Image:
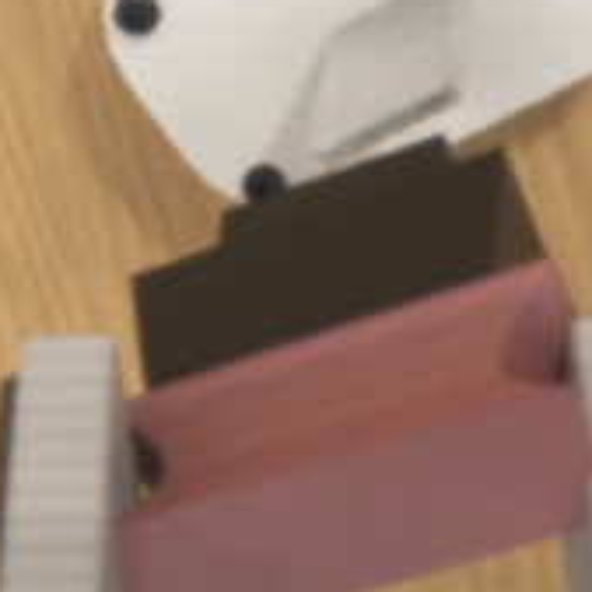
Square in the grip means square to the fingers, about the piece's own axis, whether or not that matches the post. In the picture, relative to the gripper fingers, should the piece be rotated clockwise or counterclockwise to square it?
It should be rotated clockwise.
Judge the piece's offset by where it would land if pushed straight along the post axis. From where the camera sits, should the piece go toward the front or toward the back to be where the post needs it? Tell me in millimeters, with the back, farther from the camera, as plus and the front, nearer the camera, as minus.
-1.8 mm
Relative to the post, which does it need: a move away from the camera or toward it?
toward
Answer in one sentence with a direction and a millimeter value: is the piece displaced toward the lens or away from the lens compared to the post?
It is displaced 1.8 mm away from the lens.
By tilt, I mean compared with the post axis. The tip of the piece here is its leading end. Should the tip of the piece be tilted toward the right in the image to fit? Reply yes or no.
yes
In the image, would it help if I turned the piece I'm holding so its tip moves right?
Yes
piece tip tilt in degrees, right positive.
-5
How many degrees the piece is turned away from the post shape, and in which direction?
10° clockwise
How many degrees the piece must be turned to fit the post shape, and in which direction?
10° counterclockwise
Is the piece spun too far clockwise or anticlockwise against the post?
clockwise
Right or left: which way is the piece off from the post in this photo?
It's off to the left.
